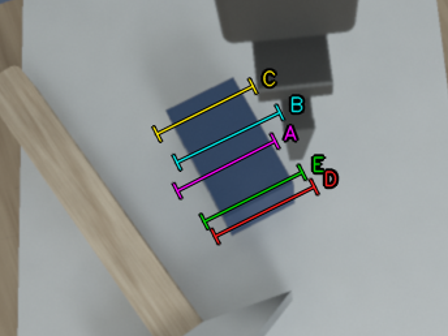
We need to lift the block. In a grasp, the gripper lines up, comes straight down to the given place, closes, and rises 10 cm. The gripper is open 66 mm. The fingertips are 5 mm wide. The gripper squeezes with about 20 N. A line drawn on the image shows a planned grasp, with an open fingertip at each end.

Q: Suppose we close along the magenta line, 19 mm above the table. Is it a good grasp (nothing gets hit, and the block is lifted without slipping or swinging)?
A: Yes.
